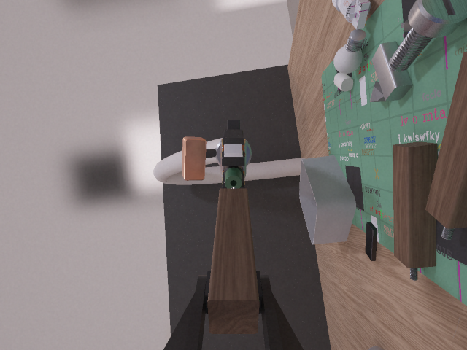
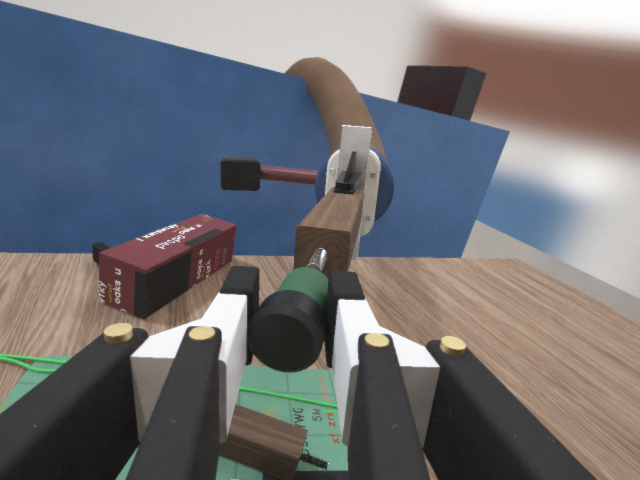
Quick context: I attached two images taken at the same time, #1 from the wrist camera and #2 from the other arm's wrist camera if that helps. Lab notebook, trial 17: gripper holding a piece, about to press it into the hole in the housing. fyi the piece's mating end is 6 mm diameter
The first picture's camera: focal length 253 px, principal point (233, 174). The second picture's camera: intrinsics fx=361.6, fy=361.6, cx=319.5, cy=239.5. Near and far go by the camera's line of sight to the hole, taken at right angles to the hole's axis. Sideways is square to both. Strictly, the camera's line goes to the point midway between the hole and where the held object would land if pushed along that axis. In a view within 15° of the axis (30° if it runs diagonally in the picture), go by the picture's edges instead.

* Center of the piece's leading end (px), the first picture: (233, 190)
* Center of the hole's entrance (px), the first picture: (233, 183)
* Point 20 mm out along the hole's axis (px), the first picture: (233, 193)
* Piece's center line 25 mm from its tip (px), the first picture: (233, 204)
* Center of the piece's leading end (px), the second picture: (312, 270)
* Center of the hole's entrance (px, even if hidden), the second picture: (307, 290)
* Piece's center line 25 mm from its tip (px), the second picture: (323, 249)
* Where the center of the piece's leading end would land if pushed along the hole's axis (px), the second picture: (303, 289)
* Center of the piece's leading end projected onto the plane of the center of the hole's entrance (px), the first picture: (233, 181)

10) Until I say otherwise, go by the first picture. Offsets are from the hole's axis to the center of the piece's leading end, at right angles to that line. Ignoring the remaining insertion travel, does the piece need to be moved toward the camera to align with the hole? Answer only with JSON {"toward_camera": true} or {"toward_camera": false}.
{"toward_camera": false}

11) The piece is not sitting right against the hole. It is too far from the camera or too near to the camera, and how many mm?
Too near to the camera, by 1.3 mm.

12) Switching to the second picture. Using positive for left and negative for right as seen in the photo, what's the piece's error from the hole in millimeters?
+1.2 mm
